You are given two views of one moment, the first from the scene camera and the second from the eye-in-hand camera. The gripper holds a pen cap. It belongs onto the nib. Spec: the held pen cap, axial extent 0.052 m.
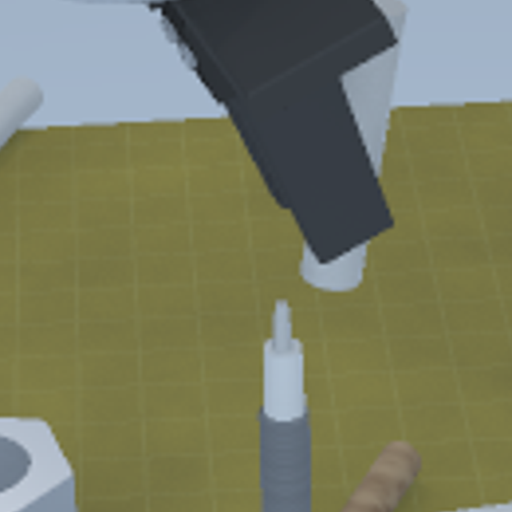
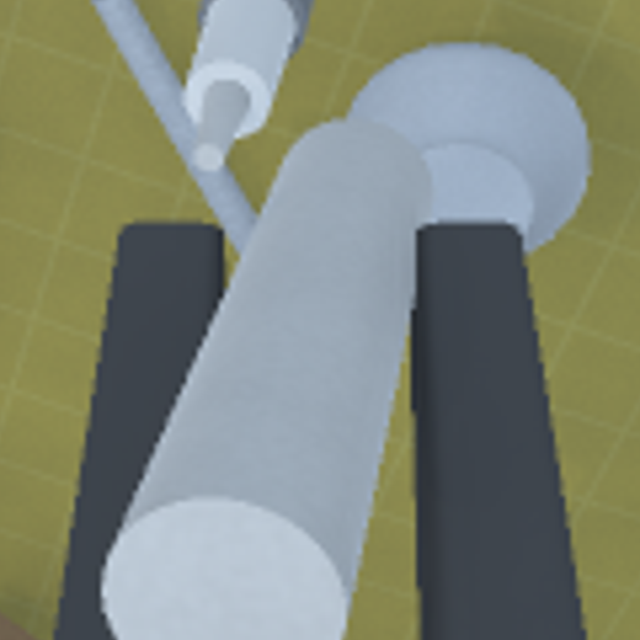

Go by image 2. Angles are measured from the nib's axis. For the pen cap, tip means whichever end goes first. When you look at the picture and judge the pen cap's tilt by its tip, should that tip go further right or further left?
The tip should go further left.
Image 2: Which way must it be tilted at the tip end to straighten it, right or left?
left
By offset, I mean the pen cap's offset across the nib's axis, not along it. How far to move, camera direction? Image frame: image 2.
7.1 mm away from the camera.
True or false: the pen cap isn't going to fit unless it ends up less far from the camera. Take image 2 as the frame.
False
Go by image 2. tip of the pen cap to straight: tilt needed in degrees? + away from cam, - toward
-10°
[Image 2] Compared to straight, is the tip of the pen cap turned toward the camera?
No
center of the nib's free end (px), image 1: (281, 303)
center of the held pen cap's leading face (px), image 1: (330, 277)
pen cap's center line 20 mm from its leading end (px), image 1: (347, 175)
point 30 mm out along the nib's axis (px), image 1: (278, 160)
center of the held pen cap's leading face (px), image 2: (355, 191)
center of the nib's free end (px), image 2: (208, 158)
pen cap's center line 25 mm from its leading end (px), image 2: (307, 344)
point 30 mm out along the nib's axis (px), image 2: (133, 395)
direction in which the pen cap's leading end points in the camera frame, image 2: [0.13, -0.28, 0.95]
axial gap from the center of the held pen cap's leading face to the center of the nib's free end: 11.3 mm
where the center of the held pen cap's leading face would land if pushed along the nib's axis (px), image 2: (369, 113)
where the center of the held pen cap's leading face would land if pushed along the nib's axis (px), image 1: (331, 331)
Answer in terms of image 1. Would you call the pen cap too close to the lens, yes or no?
Yes
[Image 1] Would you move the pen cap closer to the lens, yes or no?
No
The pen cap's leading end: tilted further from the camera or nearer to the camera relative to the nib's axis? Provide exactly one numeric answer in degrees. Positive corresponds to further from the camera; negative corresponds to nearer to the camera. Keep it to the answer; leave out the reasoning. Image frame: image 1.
-5
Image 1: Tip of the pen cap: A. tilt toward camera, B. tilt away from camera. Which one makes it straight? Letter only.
B
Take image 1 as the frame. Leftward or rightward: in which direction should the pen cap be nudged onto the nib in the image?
Leftward
